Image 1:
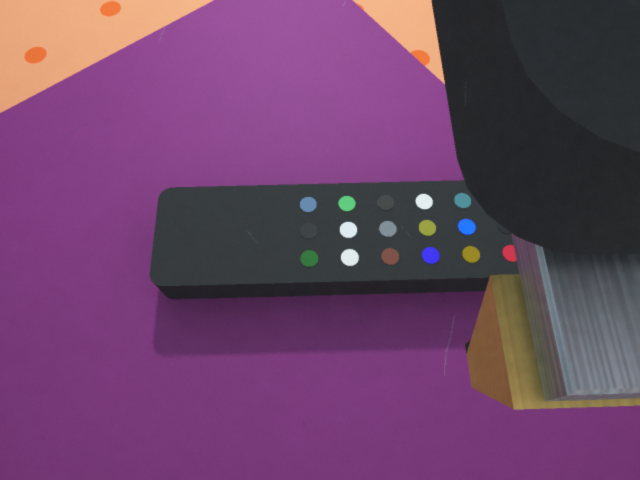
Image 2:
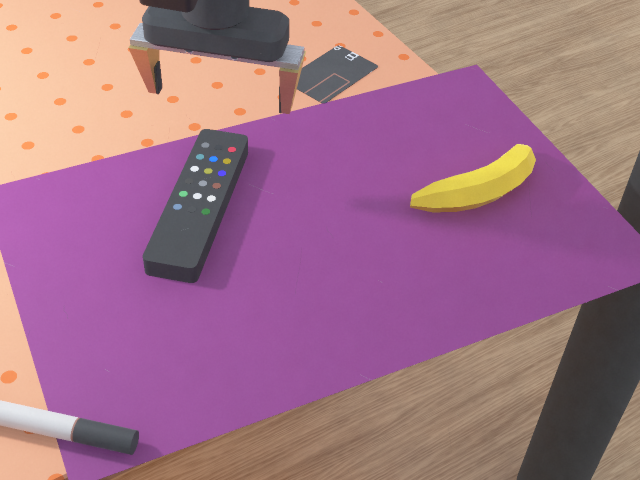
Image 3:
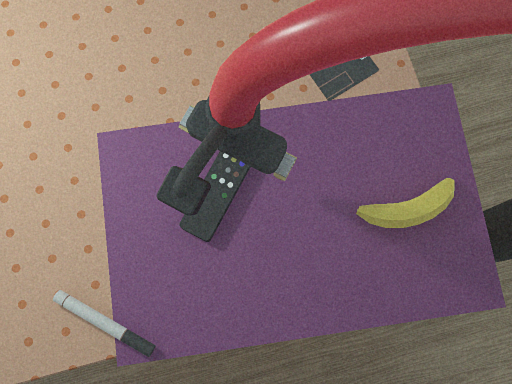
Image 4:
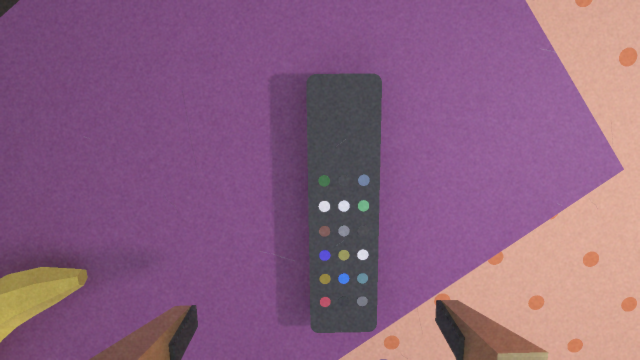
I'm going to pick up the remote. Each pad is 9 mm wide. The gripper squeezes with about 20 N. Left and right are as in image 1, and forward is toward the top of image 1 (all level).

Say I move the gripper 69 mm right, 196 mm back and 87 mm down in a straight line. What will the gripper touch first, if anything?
The banana
